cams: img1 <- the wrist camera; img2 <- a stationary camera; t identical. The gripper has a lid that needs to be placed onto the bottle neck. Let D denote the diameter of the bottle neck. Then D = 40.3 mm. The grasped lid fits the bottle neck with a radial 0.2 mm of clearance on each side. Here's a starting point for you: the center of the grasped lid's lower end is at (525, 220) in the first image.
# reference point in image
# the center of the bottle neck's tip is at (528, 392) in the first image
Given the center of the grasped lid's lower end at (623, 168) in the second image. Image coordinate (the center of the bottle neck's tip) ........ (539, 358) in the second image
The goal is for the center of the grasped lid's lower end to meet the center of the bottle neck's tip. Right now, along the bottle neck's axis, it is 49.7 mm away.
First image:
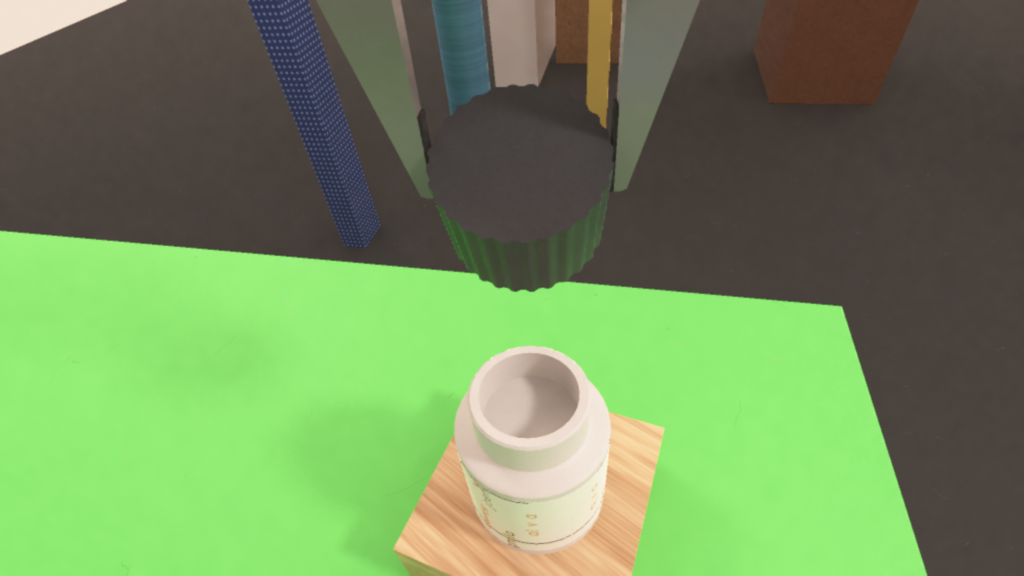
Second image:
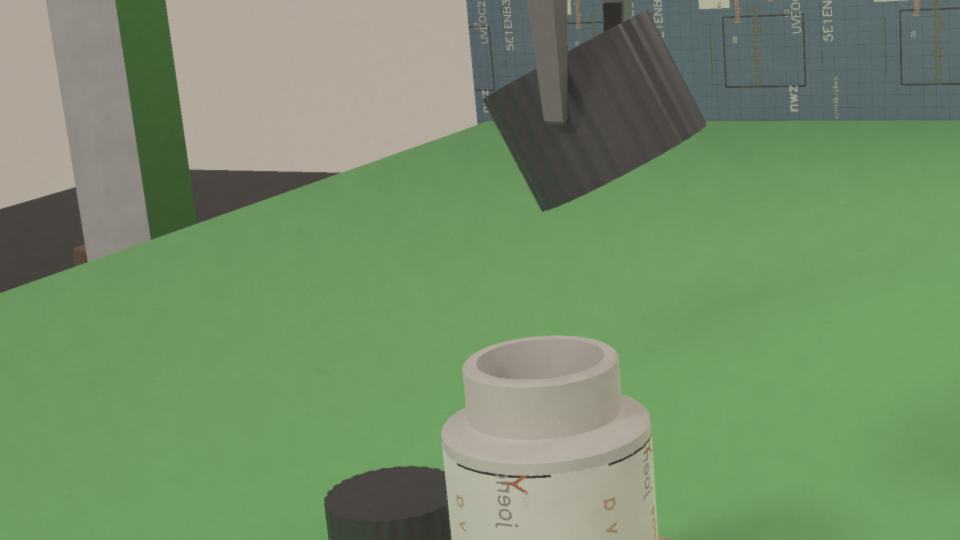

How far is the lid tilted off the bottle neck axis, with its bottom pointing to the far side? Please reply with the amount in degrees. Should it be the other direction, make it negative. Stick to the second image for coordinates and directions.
-8
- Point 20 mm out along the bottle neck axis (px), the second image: (533, 283)
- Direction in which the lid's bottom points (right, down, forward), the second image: [0.47, 0.88, 0.08]
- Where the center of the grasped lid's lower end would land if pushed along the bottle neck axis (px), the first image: (533, 332)
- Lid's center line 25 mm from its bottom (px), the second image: (575, 76)
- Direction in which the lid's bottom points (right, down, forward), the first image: [0.09, 0.35, 0.93]
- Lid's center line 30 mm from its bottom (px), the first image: (518, 160)
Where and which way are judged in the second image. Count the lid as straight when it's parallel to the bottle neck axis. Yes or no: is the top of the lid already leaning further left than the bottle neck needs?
yes
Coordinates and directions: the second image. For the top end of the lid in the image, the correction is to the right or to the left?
right
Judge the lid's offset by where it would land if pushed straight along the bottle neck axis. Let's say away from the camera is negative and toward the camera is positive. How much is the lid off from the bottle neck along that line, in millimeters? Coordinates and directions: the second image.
+9.2 mm
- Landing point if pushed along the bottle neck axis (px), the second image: (636, 363)
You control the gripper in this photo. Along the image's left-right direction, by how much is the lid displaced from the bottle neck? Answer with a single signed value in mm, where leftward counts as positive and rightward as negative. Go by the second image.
-24.2 mm
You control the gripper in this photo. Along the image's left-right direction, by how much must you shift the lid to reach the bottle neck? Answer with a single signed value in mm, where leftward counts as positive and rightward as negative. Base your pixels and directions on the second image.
+24.2 mm
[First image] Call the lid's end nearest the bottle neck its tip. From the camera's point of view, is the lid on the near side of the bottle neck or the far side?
The far side.
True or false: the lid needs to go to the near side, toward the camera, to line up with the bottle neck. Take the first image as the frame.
True
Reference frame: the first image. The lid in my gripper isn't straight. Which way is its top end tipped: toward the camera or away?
Toward the camera.
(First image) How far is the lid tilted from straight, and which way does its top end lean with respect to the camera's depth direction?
24 degrees, top end toward the camera
